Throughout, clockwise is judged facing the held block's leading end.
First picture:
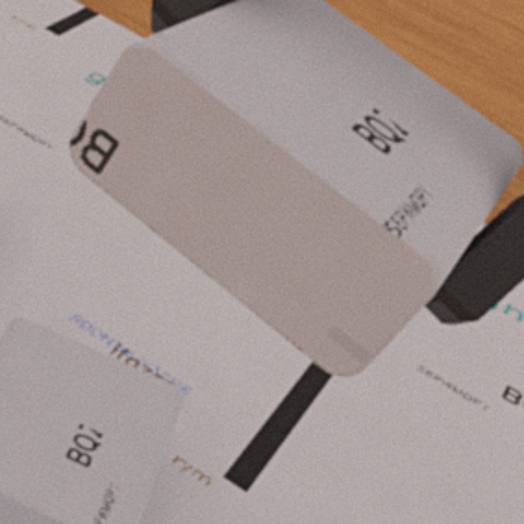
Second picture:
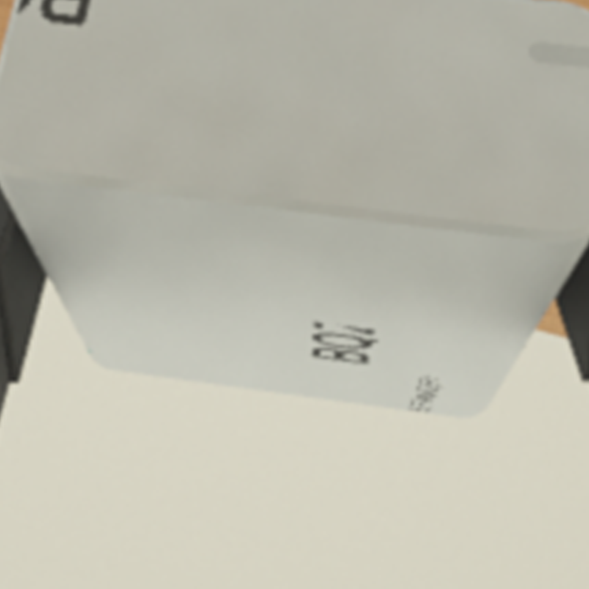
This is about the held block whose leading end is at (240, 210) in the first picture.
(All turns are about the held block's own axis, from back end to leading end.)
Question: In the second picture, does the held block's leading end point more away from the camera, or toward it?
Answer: away
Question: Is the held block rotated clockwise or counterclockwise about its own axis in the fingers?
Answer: counterclockwise
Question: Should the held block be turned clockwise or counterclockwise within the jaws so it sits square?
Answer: clockwise
